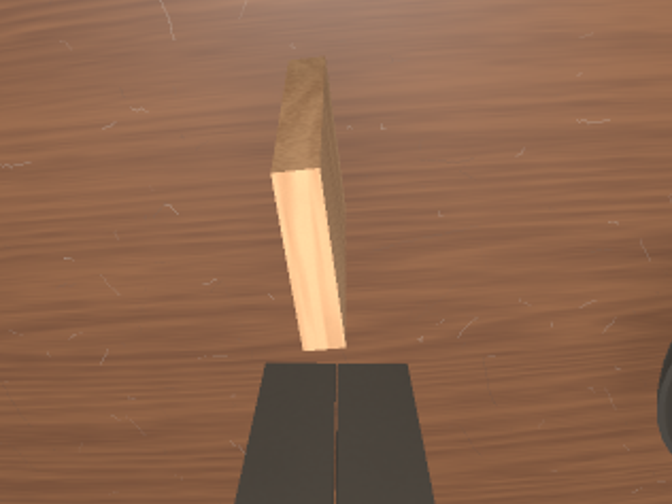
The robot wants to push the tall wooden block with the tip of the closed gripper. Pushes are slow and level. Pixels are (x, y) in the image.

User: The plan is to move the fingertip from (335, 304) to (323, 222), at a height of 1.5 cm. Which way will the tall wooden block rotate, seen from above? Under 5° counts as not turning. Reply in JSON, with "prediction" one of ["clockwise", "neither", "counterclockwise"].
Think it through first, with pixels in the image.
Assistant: In the image, it goes mostly up.
The center of mass is at (314, 192). Projected to the push's height, it's at (317, 155).
The push's line passes through the center of mass.
Pushing up, through the center of mass, slides it with almost no turn.
Answer: {"prediction": "neither"}
